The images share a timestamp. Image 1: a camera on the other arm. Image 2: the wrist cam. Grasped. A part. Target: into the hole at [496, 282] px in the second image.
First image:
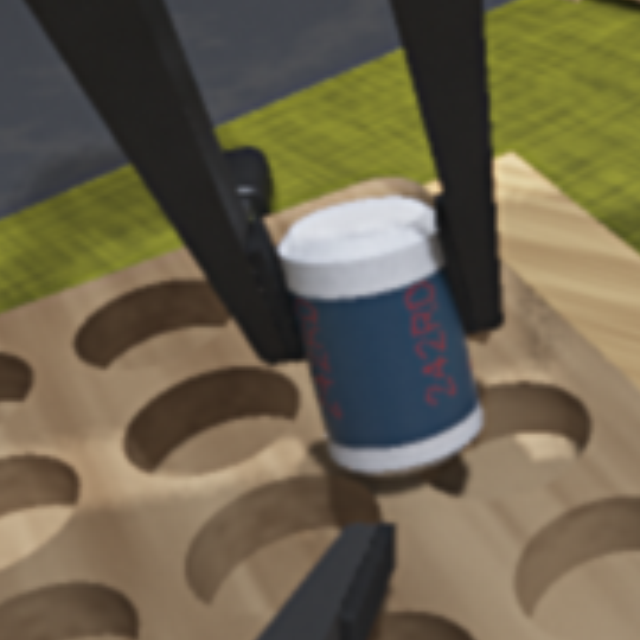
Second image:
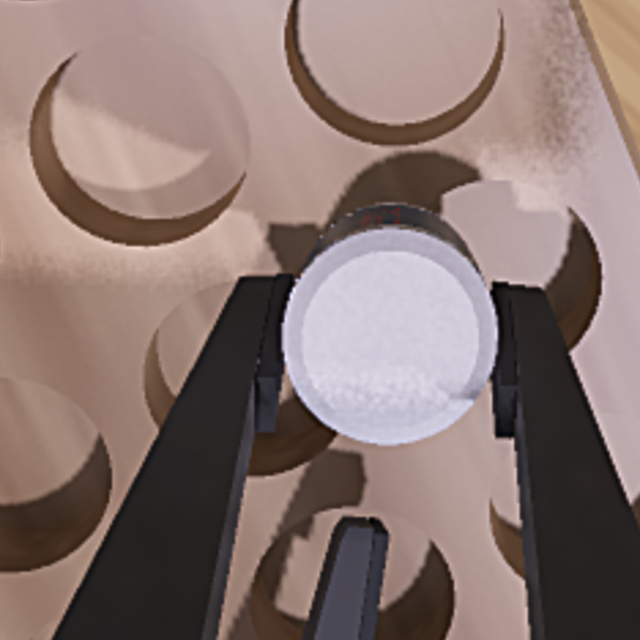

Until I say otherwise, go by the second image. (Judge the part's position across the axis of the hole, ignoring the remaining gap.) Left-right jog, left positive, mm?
-13.0 mm
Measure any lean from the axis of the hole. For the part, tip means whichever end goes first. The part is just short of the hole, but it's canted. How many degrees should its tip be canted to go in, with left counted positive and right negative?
-2°
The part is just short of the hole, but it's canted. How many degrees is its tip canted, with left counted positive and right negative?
+2°
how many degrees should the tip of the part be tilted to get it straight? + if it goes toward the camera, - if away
+13°
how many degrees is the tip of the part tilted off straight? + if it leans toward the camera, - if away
-13°
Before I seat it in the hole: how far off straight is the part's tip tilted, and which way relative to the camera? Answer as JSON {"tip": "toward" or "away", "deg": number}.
{"tip": "away", "deg": 13}
